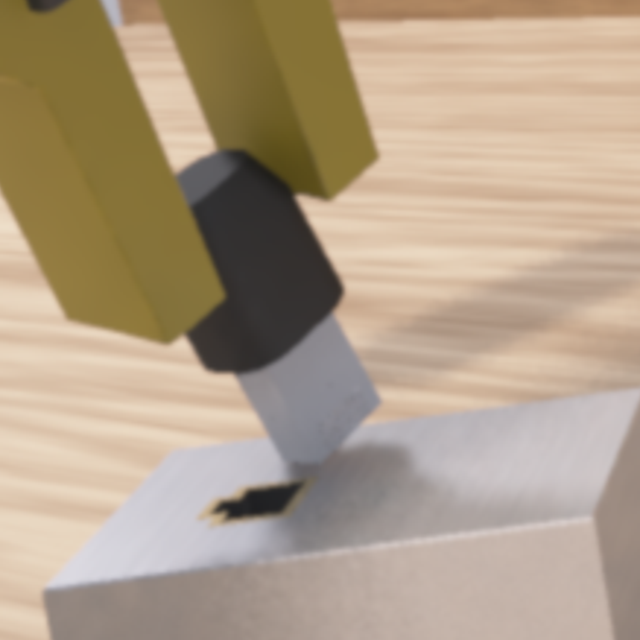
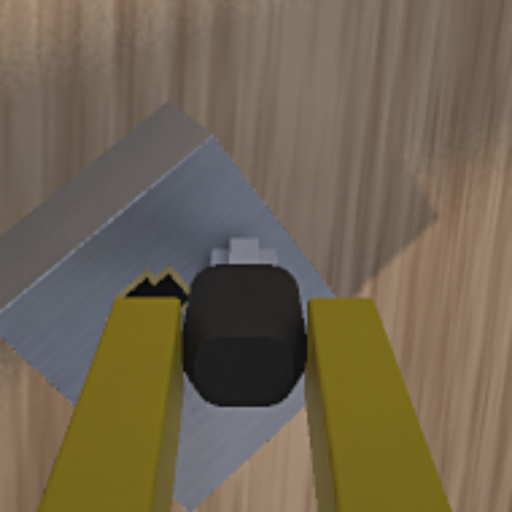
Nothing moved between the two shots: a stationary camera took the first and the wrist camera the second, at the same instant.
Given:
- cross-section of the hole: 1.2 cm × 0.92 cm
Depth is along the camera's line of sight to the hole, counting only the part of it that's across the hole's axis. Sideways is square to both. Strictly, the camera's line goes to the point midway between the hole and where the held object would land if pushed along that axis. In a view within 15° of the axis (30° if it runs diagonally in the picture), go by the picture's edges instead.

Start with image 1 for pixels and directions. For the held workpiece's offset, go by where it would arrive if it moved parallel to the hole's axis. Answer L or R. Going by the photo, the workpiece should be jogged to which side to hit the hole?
L
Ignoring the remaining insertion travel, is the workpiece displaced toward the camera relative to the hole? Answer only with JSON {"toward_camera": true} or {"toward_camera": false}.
{"toward_camera": false}
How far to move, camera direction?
15 mm toward the camera.
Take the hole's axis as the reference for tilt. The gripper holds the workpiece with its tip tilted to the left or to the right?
The tip is tilted to the right.
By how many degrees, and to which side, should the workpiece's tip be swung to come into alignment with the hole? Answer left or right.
17 degrees, left
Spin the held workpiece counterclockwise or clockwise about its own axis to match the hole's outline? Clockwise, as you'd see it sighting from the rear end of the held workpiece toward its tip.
counterclockwise
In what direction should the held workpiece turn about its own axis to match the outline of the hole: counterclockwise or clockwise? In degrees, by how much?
counterclockwise, 36°
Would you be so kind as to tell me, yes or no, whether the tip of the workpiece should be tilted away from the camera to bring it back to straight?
No
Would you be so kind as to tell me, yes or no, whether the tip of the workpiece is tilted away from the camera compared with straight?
Yes
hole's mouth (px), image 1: x=264, y=501
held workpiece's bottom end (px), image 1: x=333, y=432
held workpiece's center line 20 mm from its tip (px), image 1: x=257, y=295
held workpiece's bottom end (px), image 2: x=244, y=266
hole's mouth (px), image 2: x=153, y=308
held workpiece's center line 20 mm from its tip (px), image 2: x=244, y=316
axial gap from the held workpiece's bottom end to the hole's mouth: 2 mm
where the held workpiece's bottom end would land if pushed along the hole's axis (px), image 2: x=240, y=261
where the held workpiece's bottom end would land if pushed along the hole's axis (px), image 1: x=337, y=450
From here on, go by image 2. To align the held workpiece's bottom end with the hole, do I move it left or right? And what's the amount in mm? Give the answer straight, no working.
left, 17 mm
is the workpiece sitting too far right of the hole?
yes
